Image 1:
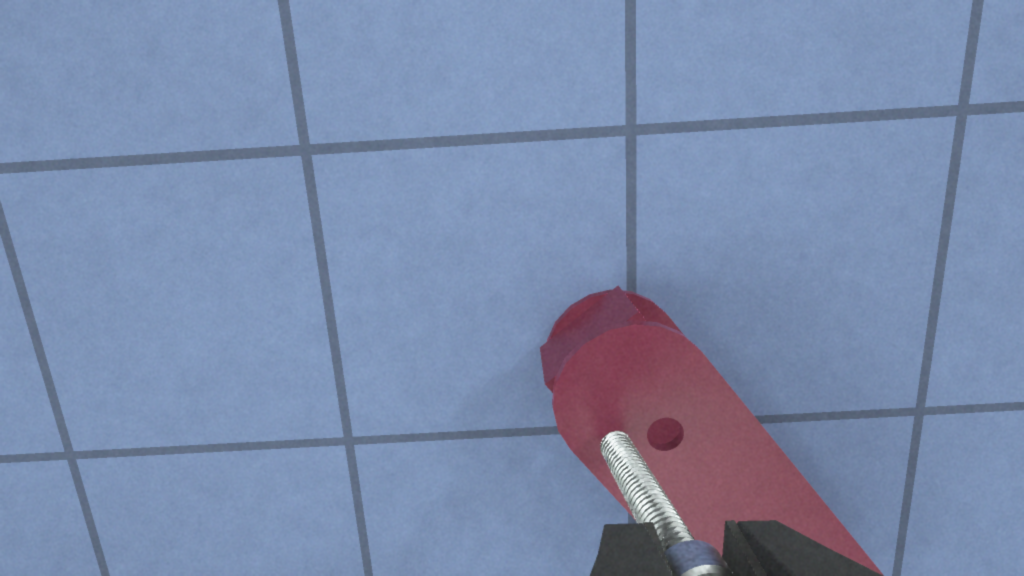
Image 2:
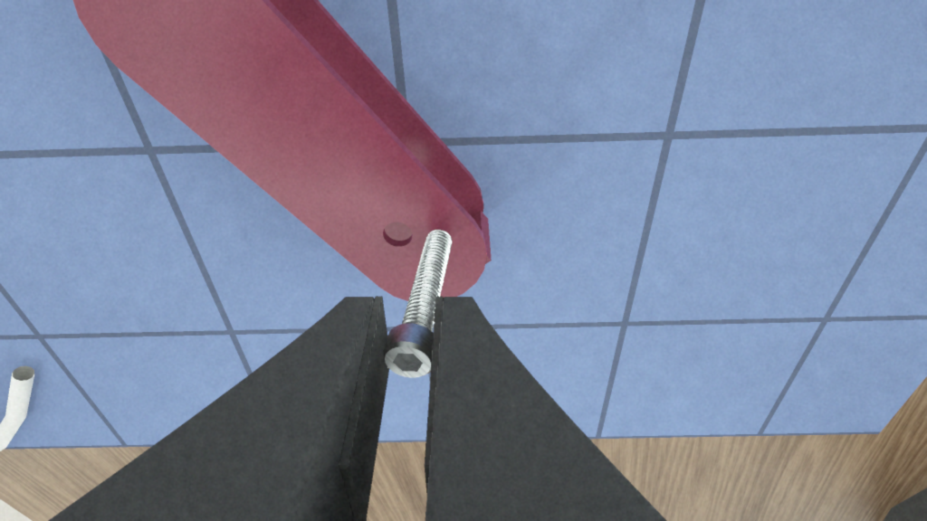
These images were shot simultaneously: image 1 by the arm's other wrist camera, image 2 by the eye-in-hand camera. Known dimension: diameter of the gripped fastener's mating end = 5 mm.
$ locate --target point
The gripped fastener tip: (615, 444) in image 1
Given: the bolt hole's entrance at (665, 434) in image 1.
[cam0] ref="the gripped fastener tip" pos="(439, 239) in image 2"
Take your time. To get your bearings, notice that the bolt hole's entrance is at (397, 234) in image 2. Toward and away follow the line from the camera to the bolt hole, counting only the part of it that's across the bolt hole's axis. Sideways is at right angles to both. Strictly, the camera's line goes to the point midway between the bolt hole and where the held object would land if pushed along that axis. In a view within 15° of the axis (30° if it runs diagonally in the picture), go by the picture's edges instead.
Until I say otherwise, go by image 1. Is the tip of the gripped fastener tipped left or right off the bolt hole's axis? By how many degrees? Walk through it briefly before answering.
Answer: Tip at (615, 444)
20 mm back along its center line: (664, 531)
If it were straight, that would be at (646, 534)
The difference has a component of 18.5 px right
At about 8.49 px/mm, that's 18.5 / 8.49 = 2.2 mm
Its tail end leans asin(2.2 / 20) = 6° that way, so its tip points left
=> left, 6°

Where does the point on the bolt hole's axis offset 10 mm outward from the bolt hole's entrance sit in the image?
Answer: (685, 471)

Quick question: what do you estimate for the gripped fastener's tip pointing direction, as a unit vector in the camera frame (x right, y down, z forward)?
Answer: [-0.11, -0.23, 0.97]

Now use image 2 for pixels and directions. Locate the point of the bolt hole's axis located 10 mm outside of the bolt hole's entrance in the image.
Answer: (391, 265)

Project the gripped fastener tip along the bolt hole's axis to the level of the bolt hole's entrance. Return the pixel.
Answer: (439, 233)

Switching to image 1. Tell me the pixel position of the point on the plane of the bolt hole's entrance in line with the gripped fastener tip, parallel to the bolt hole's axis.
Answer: (612, 437)
